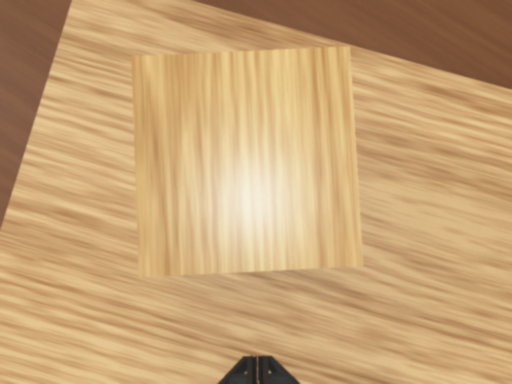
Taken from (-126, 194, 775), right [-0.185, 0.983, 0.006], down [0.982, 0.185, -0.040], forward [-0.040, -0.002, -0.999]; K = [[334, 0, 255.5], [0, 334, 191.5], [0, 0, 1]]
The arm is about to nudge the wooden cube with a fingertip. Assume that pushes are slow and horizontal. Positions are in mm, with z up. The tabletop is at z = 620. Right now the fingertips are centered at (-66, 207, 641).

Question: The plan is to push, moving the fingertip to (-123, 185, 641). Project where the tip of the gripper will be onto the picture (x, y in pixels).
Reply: (230, 208)

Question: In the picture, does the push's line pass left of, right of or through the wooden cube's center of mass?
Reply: Left of it

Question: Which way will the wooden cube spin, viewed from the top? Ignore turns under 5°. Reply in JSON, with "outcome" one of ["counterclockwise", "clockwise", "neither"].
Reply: {"outcome": "clockwise"}

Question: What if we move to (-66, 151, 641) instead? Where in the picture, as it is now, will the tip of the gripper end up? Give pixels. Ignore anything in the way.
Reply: (116, 334)

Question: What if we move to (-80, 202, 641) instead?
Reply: (252, 324)
